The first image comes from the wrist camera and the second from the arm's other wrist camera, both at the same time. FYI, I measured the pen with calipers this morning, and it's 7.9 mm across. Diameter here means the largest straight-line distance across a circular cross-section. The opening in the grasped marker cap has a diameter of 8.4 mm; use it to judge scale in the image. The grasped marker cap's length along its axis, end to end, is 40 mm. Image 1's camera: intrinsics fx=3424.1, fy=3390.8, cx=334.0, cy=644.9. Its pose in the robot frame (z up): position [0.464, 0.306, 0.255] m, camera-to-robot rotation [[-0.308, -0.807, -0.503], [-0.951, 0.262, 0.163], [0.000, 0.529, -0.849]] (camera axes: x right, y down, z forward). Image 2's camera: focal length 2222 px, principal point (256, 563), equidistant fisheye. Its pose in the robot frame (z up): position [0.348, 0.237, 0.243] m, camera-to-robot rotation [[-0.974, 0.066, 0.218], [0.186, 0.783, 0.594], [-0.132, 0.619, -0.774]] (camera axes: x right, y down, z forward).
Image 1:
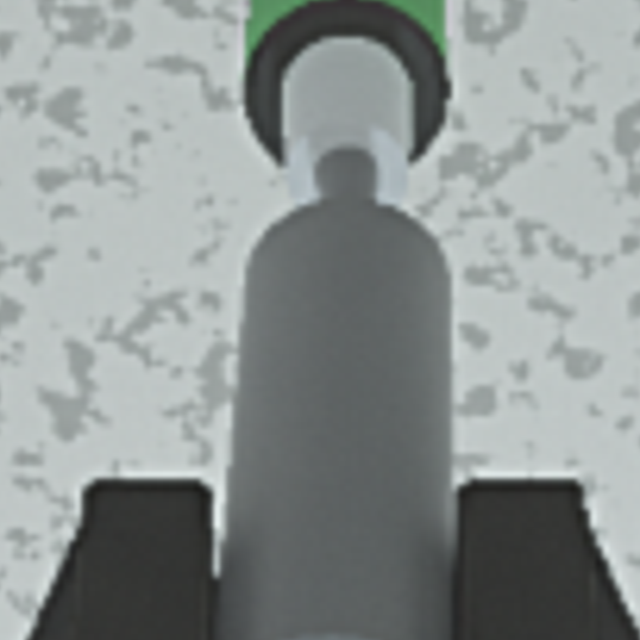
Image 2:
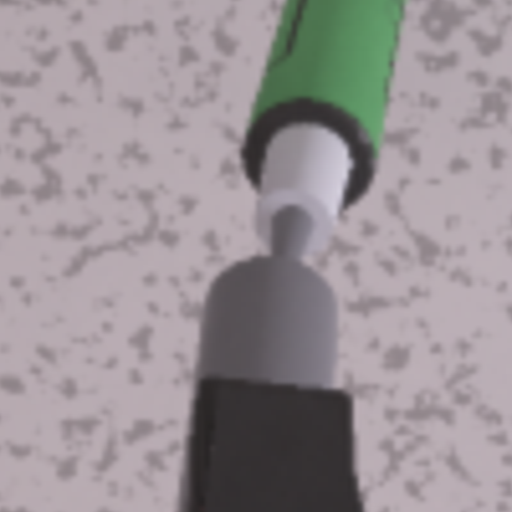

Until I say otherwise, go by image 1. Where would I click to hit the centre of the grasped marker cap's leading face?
(347, 285)
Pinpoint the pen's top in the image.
(347, 234)
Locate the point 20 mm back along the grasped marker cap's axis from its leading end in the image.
(340, 488)
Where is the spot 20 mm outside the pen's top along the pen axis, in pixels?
(348, 400)
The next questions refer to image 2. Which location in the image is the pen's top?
(281, 269)
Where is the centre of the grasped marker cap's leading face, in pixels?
(271, 310)
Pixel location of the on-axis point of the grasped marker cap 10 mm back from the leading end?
(264, 380)
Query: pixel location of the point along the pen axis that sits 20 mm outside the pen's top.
(250, 399)
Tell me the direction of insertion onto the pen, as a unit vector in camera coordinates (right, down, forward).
[0.13, -0.62, 0.77]
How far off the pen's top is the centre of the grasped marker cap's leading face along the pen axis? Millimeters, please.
6.7 mm
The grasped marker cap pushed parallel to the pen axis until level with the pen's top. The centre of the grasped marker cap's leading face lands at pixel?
(281, 269)
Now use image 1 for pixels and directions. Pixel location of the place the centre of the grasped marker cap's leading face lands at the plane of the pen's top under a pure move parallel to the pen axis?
(347, 233)
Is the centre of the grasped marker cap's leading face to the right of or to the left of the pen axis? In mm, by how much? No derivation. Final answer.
0.0 mm
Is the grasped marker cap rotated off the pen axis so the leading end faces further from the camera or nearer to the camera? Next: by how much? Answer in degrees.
4° nearer
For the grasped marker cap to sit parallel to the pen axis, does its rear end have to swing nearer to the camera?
yes
